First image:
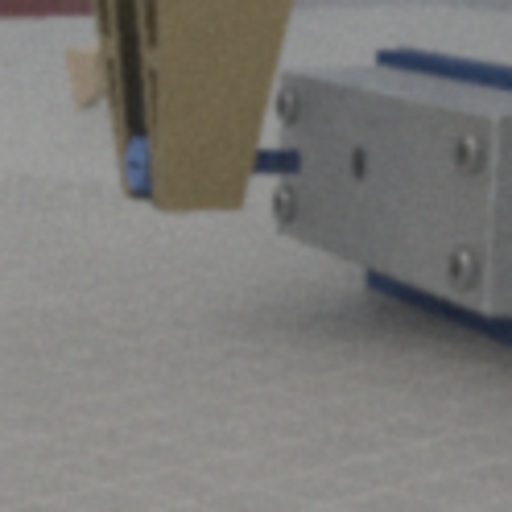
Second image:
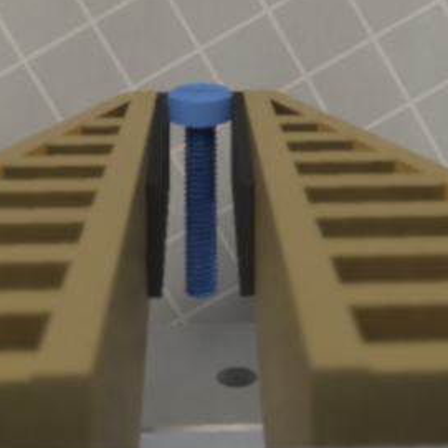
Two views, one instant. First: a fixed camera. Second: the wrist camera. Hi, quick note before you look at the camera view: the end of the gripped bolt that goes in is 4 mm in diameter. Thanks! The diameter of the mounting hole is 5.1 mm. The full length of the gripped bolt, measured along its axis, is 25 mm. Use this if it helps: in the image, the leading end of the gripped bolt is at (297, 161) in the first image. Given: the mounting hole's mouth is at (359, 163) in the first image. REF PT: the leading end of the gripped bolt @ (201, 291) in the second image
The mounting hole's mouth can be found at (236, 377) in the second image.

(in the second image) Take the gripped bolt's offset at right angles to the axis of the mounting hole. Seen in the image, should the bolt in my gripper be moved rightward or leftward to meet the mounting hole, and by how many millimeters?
Rightward, 4.3 mm
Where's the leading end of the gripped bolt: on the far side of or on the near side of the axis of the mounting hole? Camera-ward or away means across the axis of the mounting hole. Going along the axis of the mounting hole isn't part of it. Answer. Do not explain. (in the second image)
Near side
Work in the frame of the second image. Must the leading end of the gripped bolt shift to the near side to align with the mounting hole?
No
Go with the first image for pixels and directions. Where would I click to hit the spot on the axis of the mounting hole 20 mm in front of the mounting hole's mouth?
(230, 166)
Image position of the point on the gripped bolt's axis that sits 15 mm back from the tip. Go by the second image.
(200, 170)
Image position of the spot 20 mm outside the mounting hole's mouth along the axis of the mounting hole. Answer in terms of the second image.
(236, 219)
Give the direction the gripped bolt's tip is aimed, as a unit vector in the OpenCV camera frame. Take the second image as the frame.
[0.00, 0.99, 0.11]
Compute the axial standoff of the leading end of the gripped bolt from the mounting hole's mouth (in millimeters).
11.4
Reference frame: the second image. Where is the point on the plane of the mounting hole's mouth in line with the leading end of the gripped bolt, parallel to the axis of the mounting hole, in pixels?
(201, 382)
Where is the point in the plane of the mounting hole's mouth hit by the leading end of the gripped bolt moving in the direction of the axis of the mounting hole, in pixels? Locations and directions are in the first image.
(371, 159)
